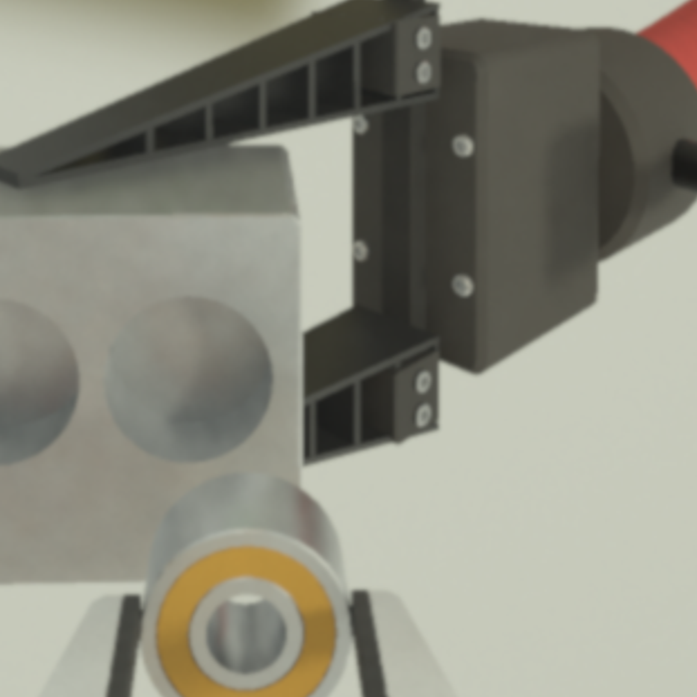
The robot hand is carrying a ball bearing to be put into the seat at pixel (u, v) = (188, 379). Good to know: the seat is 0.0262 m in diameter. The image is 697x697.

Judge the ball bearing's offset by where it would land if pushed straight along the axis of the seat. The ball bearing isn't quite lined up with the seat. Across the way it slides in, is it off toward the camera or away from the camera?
away
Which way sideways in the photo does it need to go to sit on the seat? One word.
left
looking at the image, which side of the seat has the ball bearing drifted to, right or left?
right
